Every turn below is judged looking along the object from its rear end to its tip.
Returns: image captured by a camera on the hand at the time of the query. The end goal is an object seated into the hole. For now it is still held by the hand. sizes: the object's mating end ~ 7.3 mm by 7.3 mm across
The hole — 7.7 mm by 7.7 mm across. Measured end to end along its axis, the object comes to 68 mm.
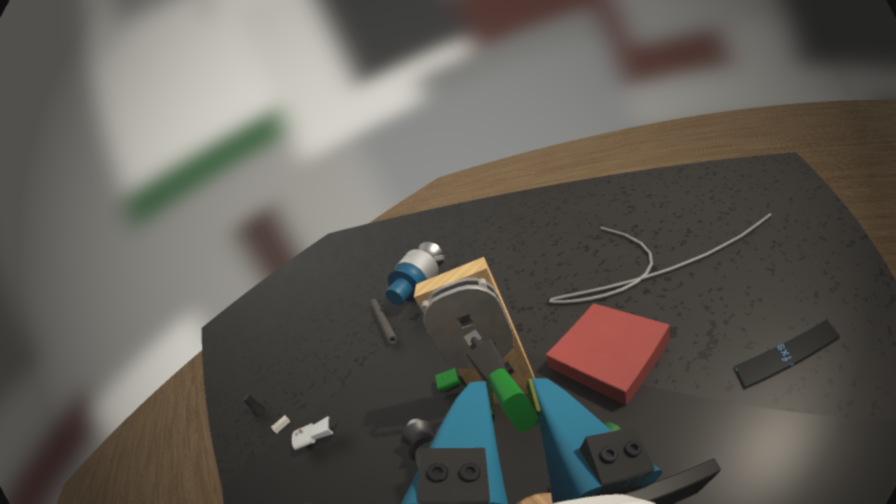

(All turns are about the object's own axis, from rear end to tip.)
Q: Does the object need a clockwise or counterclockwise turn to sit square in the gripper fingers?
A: Clockwise
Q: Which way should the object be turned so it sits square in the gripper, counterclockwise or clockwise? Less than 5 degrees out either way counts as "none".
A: Clockwise
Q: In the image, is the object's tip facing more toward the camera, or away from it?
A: Away
